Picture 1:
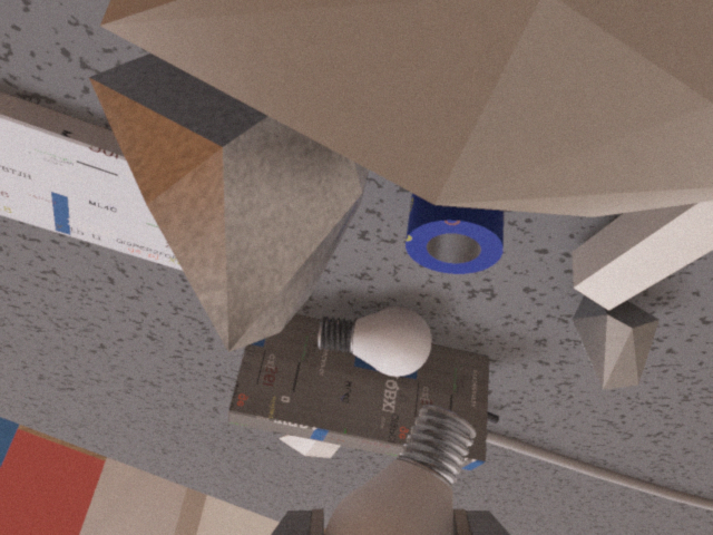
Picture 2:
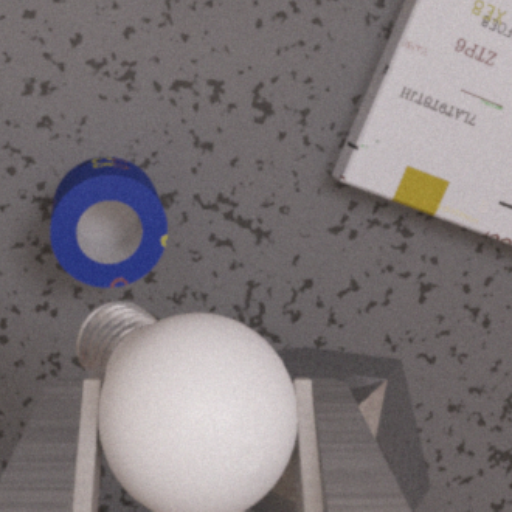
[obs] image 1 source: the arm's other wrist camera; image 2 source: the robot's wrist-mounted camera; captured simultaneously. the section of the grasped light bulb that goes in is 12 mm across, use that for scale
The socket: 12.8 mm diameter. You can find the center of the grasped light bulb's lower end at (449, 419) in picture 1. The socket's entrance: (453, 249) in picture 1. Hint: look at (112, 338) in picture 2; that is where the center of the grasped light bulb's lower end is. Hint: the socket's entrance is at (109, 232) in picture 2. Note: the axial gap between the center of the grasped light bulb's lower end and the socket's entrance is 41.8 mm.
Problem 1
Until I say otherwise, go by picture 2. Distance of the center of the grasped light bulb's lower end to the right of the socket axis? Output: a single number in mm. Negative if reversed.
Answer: -1.8
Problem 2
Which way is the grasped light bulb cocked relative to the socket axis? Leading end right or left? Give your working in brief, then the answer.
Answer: Leading end at (112, 338)
30 mm back along its center line: (213, 427)
If it were straight, that would be at (125, 451)
The difference has a component of 91.1 px right
At about 8.91 px/mm, that's 91.1 / 8.91 = 10.2 mm
Its back end leans asin(10.2 / 30) = 20° that way, so its leading end points left
Answer: left
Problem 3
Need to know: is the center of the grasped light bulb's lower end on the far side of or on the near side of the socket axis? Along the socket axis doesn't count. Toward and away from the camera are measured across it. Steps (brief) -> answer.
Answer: Picture 2: leading end at (112, 338), socket at (109, 232)
Picture 1: leading end at (449, 419), socket at (453, 249)
Let g be the gap along the axis, d the offset away from picture 2's camera, and s the offset to the right in picture 2
s ≈ -1.8 mm
In picture 2 it looks 15.2 mm out along the axis: 0.3 g + 0.96 d + 0.02 s = 15.2
In picture 1 it looks 33.2 mm out along the axis: 0.84 g - 0.55 d + 0.01 s = 33.2
Solving: g = 41.5 mm, d = 2.9 mm
Answer: far side
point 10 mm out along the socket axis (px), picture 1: (450, 285)
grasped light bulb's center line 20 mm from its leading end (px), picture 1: (404, 517)
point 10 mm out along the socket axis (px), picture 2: (112, 248)
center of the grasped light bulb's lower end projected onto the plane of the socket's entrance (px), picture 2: (102, 248)
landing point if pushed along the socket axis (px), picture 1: (461, 242)
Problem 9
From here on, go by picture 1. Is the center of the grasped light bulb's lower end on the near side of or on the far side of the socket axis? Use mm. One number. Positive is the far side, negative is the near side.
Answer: -3.1
